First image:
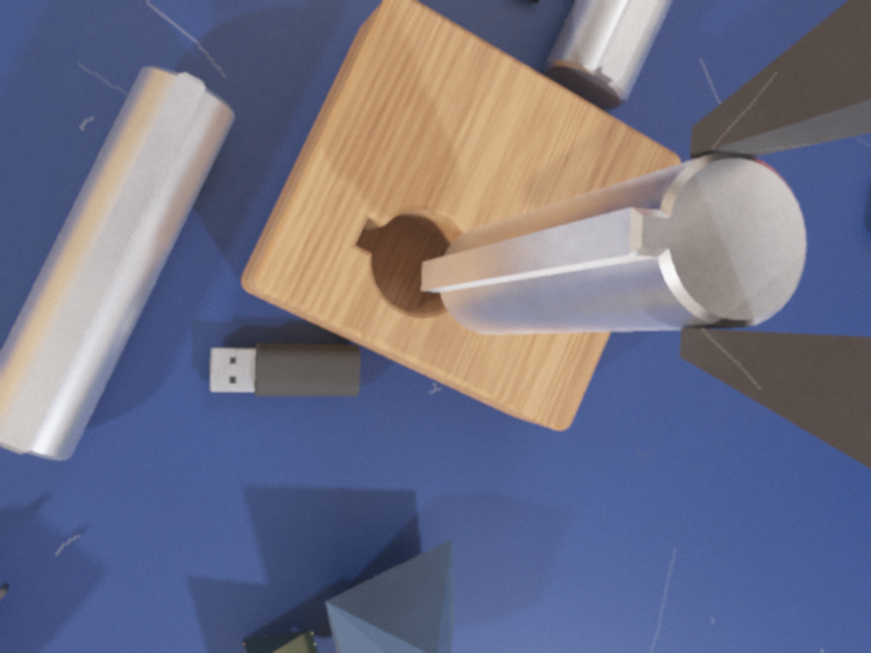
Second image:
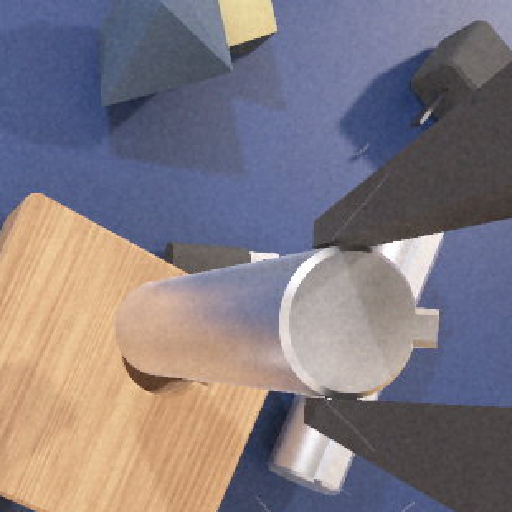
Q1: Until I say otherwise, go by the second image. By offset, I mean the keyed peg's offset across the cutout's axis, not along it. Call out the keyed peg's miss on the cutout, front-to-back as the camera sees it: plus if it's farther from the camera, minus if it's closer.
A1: -9.5 mm
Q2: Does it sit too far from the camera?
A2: No.
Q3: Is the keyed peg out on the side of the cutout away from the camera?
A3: No
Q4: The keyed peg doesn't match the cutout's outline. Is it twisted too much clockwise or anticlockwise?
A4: anticlockwise
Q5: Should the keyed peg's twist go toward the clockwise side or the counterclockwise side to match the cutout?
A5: clockwise
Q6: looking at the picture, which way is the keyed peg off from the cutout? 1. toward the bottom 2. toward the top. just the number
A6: 2
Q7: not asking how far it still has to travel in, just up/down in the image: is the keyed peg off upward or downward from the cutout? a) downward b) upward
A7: b
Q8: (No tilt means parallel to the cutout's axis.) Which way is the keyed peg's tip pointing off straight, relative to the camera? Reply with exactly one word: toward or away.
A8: away
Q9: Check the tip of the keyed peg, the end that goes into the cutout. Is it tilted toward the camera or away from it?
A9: Away from it
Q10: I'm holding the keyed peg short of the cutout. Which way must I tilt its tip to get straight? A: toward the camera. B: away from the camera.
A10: A
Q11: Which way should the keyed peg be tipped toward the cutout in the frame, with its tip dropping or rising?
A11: dropping
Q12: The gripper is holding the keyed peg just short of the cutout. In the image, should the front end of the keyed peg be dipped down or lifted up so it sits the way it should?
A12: down
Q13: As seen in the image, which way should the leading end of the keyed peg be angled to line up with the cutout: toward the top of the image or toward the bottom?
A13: bottom
